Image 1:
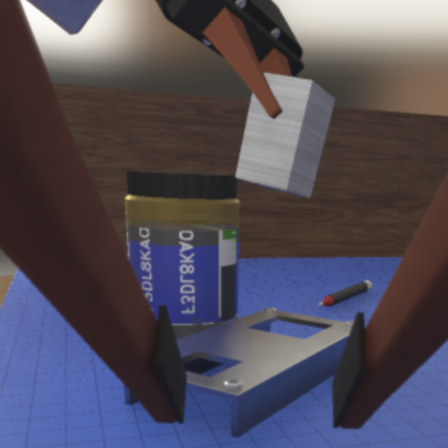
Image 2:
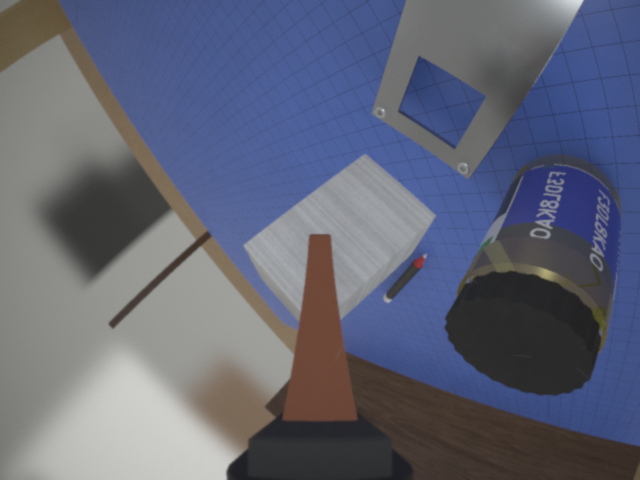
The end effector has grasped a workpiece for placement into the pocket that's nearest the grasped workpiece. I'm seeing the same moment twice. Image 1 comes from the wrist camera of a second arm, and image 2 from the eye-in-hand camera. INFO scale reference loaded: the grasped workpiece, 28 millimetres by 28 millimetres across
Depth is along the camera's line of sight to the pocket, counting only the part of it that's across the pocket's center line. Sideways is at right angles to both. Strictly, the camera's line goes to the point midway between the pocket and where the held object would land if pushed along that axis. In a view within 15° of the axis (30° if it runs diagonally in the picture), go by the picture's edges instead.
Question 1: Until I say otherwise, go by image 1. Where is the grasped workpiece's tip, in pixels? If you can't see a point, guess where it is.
(273, 188)
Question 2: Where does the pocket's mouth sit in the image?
(290, 326)
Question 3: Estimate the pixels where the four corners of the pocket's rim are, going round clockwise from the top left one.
(245, 327), (278, 315), (333, 325), (304, 339)
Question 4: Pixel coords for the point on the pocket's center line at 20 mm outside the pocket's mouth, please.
(292, 288)
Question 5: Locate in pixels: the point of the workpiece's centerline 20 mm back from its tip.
(283, 143)
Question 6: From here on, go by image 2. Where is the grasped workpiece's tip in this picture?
(390, 207)
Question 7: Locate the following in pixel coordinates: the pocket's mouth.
(438, 104)
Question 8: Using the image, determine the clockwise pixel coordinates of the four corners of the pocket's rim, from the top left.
(418, 55), (486, 96), (454, 149), (397, 111)
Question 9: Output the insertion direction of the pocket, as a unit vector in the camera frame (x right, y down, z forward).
[0.63, -0.64, 0.44]
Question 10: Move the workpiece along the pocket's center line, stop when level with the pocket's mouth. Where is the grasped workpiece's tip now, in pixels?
(463, 121)
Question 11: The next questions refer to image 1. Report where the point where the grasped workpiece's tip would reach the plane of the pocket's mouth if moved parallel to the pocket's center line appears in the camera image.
(268, 322)
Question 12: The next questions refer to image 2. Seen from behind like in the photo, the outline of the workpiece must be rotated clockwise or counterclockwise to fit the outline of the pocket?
clockwise
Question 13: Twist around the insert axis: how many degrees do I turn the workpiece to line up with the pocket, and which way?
2°, clockwise
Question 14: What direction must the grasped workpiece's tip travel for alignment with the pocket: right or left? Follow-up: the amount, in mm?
left, 13.7 mm
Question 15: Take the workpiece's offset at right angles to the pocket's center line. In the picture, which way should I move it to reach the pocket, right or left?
left
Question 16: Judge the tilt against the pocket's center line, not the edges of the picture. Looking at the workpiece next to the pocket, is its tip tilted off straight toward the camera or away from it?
Its tip is tilted off toward the camera.
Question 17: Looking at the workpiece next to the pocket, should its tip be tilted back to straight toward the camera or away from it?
Its tip should be tilted back away from the camera.
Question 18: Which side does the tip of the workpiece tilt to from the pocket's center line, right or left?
right
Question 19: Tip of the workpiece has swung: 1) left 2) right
2
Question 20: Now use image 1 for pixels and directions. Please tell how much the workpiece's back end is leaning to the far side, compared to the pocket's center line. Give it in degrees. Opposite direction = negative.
3
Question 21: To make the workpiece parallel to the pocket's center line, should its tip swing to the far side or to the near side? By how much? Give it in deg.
far side, 3 degrees
